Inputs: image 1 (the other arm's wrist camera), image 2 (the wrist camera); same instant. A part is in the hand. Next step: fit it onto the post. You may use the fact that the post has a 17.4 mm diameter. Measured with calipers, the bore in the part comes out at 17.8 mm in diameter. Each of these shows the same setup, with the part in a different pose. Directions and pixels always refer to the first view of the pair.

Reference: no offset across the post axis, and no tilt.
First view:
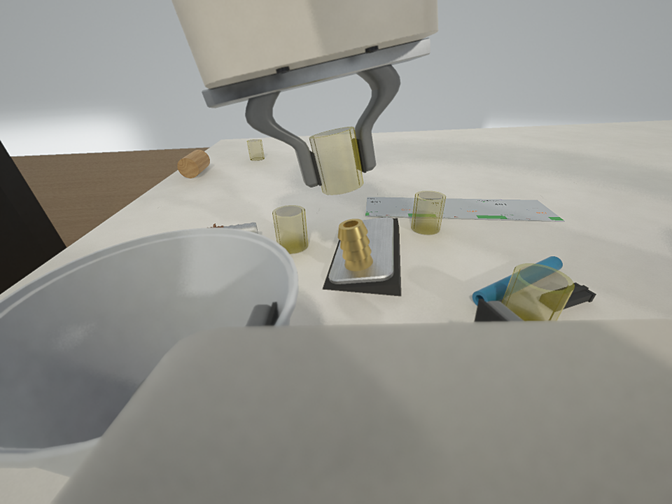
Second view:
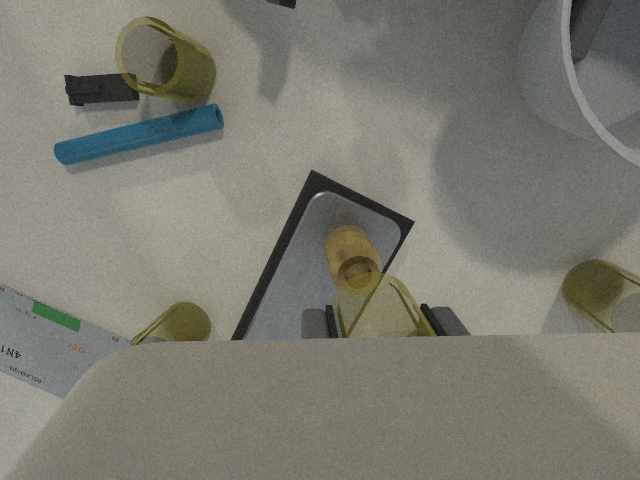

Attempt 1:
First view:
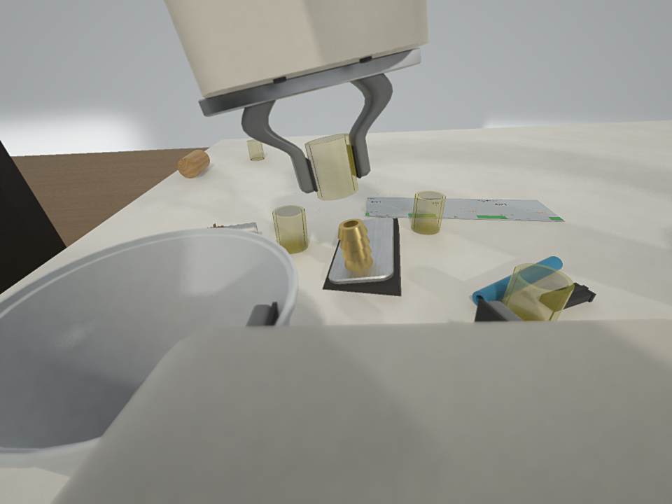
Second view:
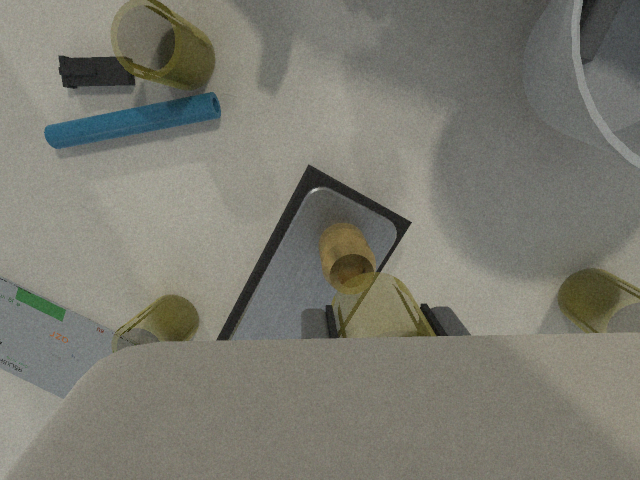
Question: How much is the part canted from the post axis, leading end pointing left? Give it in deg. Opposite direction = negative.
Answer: 0

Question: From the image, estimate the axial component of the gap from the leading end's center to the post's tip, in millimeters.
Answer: 18.5

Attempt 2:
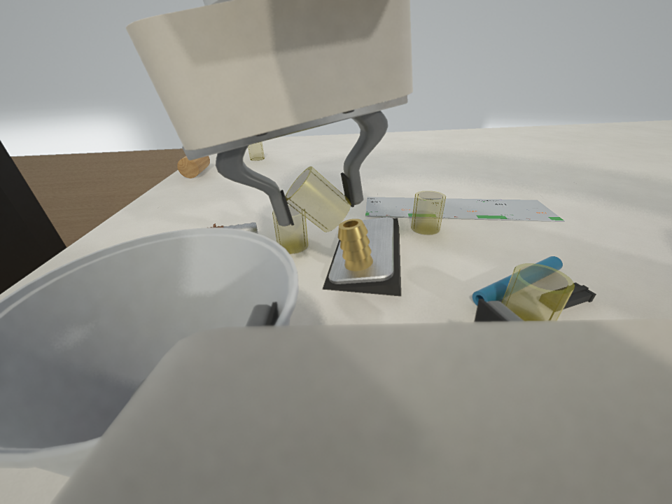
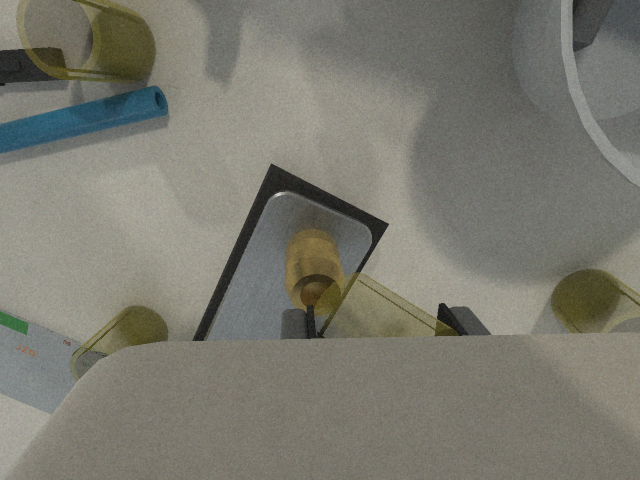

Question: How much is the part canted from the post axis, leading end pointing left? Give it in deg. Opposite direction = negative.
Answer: -34

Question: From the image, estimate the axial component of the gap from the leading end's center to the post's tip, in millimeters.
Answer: 6.9

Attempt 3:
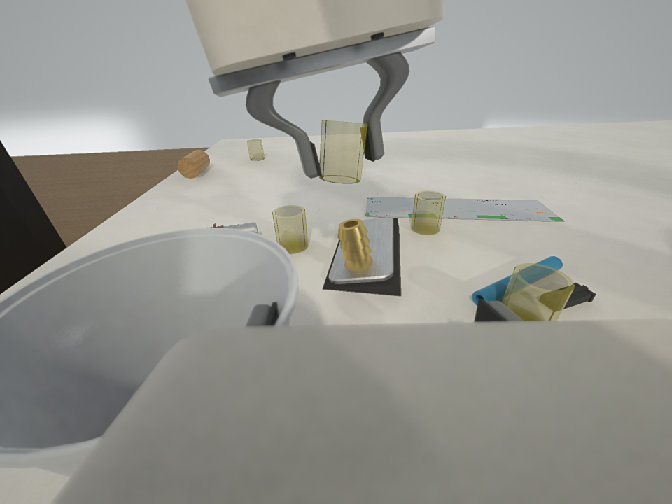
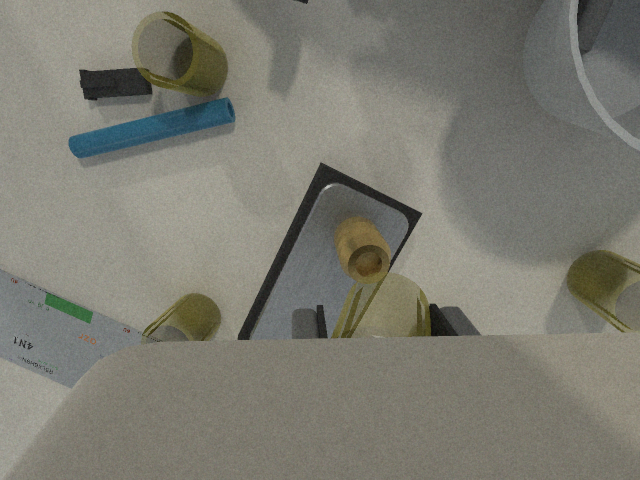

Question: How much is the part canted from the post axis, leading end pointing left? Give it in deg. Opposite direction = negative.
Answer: 17

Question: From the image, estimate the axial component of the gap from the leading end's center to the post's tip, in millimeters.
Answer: 25.0
